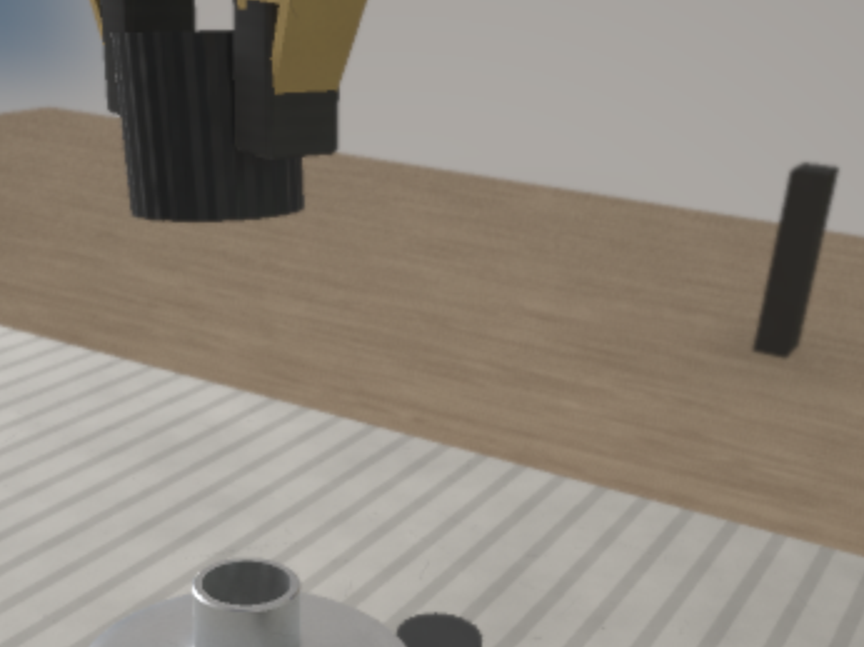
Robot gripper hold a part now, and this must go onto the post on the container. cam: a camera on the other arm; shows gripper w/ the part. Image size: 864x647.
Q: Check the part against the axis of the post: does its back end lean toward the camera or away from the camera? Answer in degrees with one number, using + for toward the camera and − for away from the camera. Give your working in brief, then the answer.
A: If it were straight, the part would be seen about 78° from end-on
It's seen about 83° from end-on
Its back end leans 83 - 78 = 5° away from the camera, so its bottom points toward the camera
Answer: -5
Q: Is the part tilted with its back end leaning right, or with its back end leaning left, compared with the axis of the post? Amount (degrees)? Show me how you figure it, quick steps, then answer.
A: Bottom at (218, 210)
20 mm back along its center line: (206, 61)
If it were straight, that would be at (214, 62)
The difference has a component of 8.2 px left
At about 7.28 px/mm, that's 8.2 / 7.28 = 1.1 mm
Its back end leans asin(1.1 / 20) = 3° that way, so its bottom points right
Answer: left, 3°
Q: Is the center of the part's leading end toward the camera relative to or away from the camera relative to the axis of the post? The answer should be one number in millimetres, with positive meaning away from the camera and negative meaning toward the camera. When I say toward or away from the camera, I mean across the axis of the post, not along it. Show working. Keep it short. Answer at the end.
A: Bottom at (218, 210), post at (246, 582)
Gap along the axis ≈ 60.1 mm
Pushed straight on, it lands at (227, 568)
Its miss has a component of 14.2 px away from the camera
Scale that way ≈ 2.87 px/mm
Offset = 14.2 / 2.87 = 4.9 mm
Answer: 4.9
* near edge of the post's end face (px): (247, 610)
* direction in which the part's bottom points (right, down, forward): [0.02, 0.91, 0.42]
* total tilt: 7°
